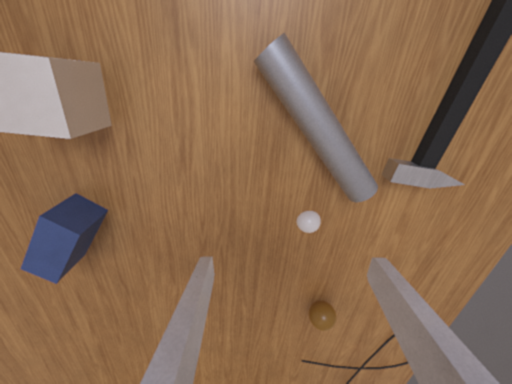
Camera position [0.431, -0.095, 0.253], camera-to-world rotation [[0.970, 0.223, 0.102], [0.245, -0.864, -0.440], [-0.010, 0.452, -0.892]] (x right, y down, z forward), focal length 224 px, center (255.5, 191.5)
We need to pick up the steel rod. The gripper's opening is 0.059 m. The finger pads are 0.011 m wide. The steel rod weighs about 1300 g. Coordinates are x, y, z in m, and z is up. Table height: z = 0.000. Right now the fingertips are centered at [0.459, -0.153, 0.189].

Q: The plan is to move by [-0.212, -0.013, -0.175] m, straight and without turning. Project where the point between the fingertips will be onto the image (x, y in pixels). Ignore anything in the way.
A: [62, 105]

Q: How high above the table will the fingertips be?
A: 0.015 m

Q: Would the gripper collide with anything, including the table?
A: Yes

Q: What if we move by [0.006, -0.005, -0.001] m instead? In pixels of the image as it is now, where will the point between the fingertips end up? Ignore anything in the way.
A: [300, 275]

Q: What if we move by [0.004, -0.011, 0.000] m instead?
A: [293, 287]
